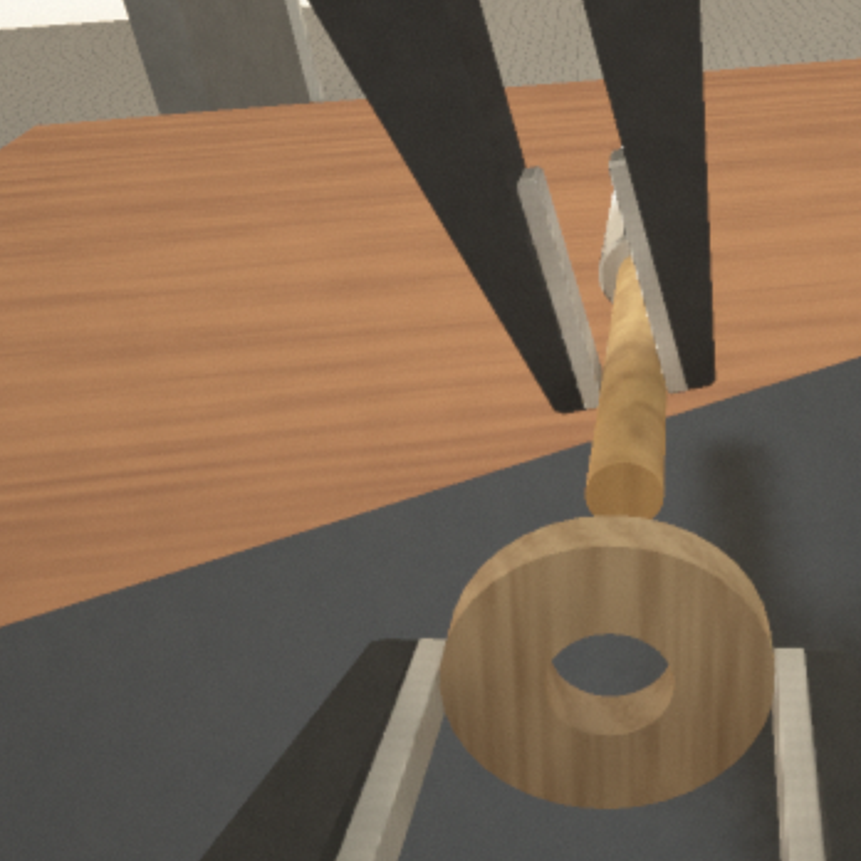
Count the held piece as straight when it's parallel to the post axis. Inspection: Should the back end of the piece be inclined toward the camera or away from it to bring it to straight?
The back end should be inclined 2° away from the camera.

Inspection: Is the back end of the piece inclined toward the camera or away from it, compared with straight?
The back end is inclined 2° toward the camera.

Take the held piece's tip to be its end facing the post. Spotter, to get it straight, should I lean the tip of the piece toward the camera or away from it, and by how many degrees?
Toward the camera, 2°

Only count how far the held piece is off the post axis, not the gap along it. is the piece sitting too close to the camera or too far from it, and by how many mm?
too far from the camera, 0.7 mm

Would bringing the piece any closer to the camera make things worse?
No
